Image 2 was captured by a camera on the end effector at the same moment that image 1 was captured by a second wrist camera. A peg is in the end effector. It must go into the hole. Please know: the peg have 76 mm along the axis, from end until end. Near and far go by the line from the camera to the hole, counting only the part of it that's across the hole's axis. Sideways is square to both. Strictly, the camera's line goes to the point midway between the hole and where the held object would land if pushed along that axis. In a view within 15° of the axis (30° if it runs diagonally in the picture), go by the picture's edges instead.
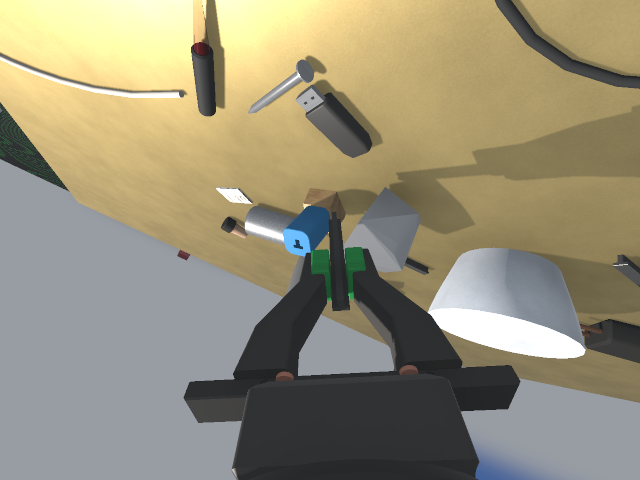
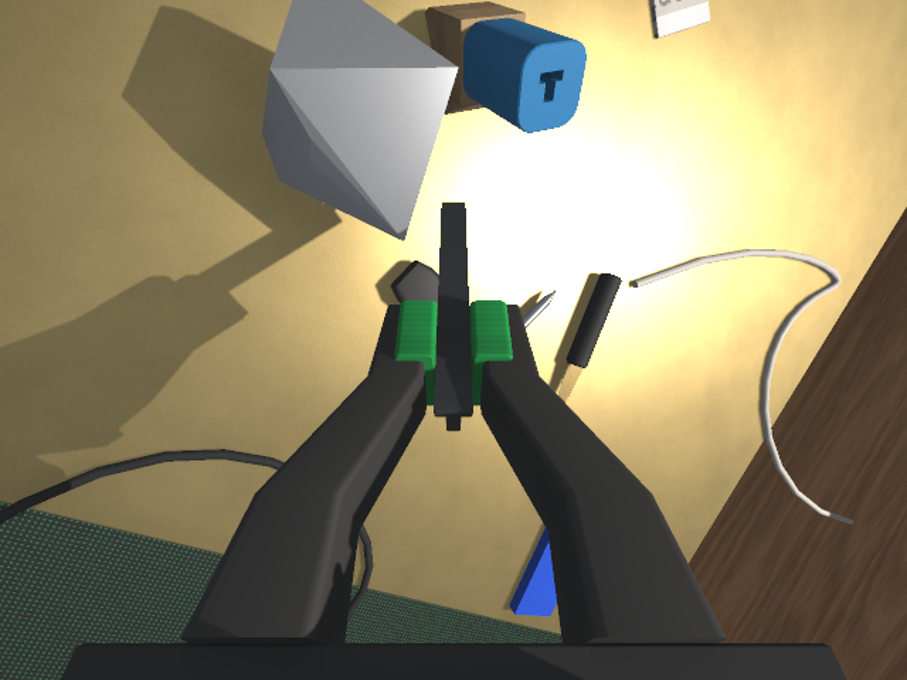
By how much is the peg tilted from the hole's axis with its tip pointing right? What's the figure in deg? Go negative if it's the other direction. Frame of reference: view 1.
-19
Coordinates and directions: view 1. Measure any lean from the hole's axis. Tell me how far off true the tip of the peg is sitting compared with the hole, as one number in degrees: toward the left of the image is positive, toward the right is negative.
19°
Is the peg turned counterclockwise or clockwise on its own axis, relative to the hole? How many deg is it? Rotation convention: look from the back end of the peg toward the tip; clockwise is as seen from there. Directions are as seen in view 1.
0°
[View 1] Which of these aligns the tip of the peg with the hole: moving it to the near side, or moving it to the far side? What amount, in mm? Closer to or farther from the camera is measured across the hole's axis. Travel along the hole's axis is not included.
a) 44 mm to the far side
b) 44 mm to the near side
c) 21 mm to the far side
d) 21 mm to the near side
a
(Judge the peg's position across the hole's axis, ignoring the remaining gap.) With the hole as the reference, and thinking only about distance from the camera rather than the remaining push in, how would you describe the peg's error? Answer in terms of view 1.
Closer to the camera than the target
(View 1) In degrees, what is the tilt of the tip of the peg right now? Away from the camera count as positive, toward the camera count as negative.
+18°
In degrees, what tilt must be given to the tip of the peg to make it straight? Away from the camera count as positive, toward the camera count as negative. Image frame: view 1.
-18°
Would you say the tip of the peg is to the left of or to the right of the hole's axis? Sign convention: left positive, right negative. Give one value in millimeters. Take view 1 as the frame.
-7
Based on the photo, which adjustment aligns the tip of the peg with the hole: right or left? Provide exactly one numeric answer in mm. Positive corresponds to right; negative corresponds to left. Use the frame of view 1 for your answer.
-7
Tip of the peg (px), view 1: (334, 216)
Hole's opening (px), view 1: (297, 244)
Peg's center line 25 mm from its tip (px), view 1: (335, 238)
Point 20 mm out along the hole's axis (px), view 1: (283, 260)
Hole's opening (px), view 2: (550, 87)
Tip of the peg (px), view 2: (453, 212)
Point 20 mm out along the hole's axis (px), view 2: (594, 108)
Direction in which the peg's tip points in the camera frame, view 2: [0.00, -0.74, 0.68]
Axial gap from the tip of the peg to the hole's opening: 3 mm
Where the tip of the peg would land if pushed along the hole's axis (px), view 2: (449, 208)
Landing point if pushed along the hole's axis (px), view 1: (335, 214)
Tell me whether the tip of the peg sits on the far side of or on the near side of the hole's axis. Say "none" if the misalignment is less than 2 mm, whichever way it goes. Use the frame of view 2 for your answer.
Near side
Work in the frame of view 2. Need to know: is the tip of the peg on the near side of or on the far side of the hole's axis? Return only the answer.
Near side
